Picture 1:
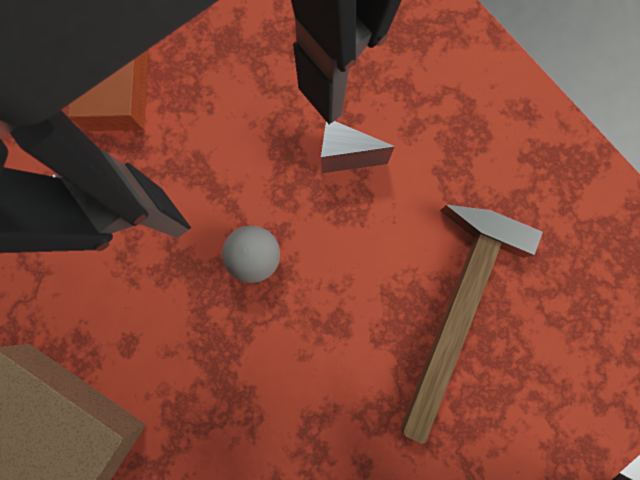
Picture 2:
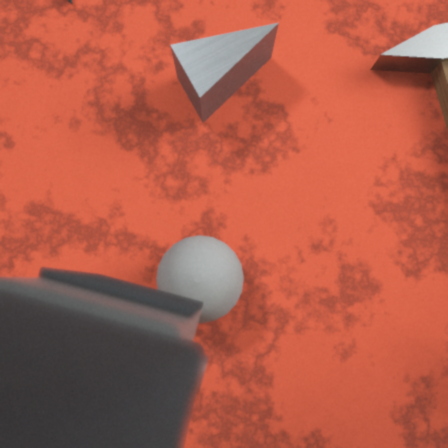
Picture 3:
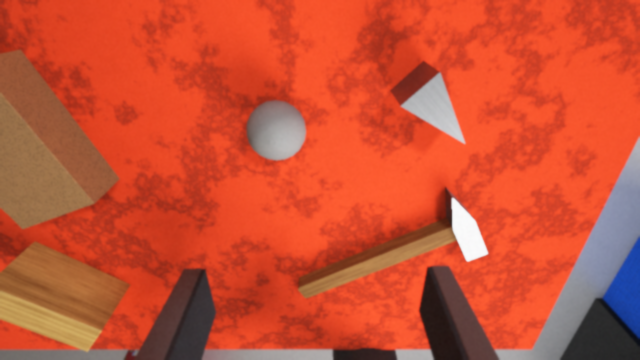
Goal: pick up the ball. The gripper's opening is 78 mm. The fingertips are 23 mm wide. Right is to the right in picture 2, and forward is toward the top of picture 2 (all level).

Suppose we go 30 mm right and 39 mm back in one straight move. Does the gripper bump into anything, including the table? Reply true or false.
false
